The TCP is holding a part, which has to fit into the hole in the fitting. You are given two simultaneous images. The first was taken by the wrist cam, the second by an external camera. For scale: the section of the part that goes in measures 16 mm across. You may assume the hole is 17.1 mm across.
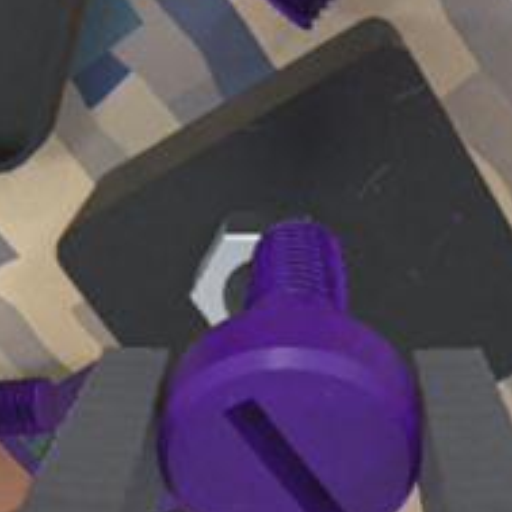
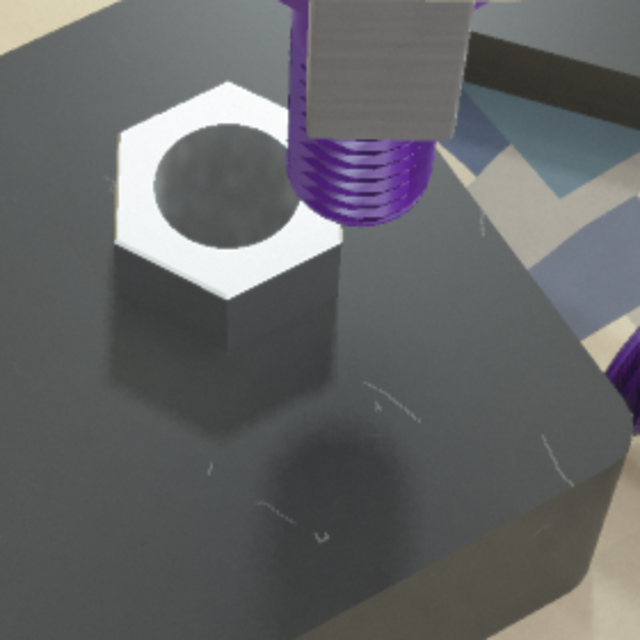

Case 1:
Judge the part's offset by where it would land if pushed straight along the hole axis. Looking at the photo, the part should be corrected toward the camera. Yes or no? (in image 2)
No
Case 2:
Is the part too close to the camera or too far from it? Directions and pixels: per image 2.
Too close
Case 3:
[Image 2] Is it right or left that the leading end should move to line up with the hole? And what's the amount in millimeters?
left, 14 mm
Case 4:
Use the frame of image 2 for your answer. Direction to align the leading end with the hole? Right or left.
left
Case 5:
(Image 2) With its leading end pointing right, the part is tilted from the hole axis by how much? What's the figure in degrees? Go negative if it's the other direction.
0.0
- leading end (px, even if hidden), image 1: (297, 259)
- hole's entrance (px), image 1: (266, 297)
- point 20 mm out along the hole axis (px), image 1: (261, 350)
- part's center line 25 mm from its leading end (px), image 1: (294, 331)
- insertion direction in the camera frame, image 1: [0.00, -0.26, 0.97]
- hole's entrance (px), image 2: (227, 185)
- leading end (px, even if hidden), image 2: (358, 168)
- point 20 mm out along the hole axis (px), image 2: (226, 84)
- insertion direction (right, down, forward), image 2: [0.01, 0.51, 0.86]
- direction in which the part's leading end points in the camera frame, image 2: [0.01, 0.51, 0.86]
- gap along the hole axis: 14 mm
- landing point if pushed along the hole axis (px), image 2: (353, 233)
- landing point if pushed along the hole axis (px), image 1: (298, 229)
